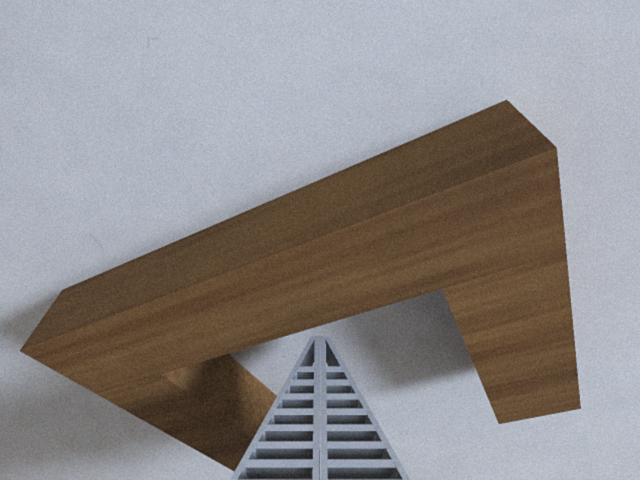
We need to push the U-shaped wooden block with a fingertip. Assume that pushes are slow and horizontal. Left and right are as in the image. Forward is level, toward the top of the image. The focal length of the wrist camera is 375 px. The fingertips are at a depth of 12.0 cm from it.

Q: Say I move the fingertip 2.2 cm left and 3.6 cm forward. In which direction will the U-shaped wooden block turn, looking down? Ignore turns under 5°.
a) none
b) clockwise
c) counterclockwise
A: a
